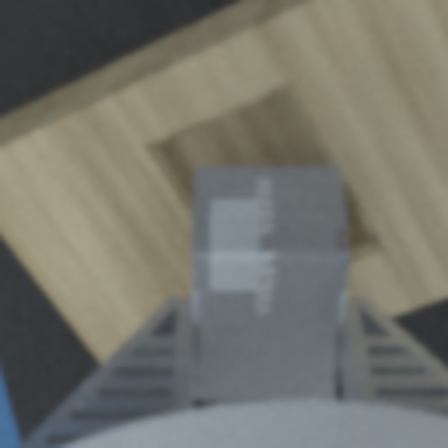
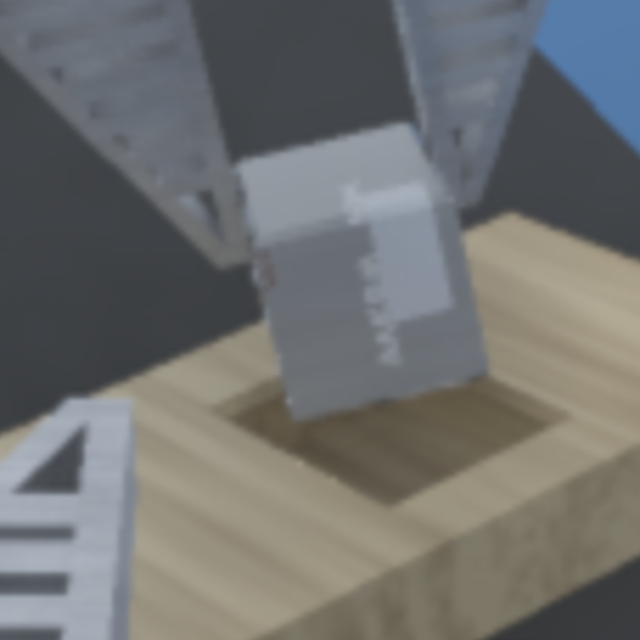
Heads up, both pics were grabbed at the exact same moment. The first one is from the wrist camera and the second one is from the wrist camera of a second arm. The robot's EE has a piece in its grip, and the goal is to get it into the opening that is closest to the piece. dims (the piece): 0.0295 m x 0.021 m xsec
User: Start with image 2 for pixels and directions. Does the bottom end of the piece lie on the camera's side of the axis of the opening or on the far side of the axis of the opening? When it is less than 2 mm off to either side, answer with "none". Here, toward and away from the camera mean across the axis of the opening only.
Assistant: far side
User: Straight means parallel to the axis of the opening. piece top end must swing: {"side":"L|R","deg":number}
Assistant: {"side":"R","deg":4}
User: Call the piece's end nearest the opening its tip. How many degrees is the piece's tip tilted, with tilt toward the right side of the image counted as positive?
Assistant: 4°
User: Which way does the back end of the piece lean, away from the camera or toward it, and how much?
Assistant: Away from the camera, 6 degrees.
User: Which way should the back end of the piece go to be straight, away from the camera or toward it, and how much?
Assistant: Toward the camera, 6 degrees.
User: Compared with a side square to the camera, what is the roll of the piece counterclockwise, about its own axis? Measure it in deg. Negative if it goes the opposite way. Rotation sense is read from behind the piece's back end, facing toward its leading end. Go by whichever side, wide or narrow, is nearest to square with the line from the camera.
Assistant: +3
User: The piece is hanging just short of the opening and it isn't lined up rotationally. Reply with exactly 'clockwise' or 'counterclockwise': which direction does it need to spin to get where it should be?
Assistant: counterclockwise
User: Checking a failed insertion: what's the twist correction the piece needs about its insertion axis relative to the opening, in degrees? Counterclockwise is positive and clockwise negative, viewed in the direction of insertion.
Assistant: 29°
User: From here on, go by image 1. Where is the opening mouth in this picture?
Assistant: [267, 199]
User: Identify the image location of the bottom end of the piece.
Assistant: [265, 239]
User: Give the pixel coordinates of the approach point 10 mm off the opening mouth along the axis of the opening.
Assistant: [265, 235]
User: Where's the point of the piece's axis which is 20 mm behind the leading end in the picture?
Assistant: [267, 331]
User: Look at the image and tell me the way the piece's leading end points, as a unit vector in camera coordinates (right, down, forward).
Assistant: [0.01, -0.66, 0.75]
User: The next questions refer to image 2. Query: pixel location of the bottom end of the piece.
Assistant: [375, 356]
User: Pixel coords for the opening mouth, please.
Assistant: [386, 412]
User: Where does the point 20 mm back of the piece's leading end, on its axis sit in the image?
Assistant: [337, 182]
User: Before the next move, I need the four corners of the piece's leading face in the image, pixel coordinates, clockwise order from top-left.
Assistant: [277, 334], [442, 295], [482, 379], [301, 422]
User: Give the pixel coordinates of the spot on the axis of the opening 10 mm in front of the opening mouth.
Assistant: [373, 329]
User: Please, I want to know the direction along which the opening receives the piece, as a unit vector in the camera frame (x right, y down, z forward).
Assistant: [0.14, 0.90, 0.42]
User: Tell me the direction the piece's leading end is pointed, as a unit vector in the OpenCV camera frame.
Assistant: [0.21, 0.92, 0.33]
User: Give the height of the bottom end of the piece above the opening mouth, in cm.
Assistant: 0.48 cm
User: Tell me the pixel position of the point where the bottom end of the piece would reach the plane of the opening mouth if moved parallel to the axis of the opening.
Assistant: [381, 395]
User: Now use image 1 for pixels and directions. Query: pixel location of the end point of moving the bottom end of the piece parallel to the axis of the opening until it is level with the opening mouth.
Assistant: [266, 221]
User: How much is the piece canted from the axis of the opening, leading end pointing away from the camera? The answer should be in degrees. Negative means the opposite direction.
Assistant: -6
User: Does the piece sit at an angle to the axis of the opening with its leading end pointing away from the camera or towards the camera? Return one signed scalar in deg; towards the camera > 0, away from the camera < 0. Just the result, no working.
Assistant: +6
